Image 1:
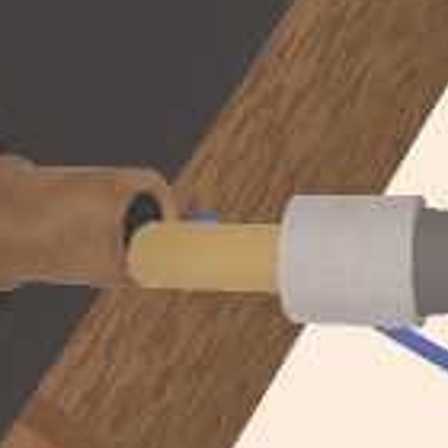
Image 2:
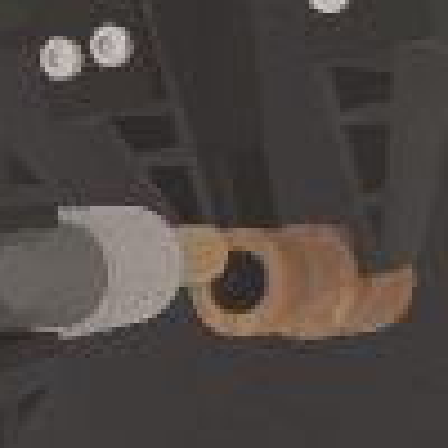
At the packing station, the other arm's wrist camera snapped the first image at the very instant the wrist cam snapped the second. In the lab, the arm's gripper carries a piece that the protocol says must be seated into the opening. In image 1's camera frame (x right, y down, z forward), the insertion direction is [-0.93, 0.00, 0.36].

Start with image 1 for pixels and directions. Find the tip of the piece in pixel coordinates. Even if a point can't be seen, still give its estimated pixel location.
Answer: [142, 254]
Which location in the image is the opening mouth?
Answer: [144, 227]
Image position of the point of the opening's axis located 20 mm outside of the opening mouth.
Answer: [309, 234]
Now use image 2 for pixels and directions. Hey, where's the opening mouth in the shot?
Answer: [237, 281]
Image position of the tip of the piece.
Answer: [206, 252]
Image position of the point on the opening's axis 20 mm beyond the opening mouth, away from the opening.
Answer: [148, 283]
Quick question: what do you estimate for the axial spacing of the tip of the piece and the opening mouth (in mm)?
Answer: 3
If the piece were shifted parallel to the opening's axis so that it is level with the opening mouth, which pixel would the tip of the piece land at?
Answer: [216, 252]
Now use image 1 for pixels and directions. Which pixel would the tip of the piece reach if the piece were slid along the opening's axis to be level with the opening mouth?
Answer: [123, 253]
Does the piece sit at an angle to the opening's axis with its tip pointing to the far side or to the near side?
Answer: Near side
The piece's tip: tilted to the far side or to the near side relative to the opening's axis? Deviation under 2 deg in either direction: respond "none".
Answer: Near side
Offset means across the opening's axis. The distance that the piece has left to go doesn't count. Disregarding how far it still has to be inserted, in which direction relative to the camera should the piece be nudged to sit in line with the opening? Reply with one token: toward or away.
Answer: away
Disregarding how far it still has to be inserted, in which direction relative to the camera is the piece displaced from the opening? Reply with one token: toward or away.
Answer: toward
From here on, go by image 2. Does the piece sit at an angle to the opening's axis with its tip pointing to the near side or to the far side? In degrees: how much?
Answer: 2 deg to the far side
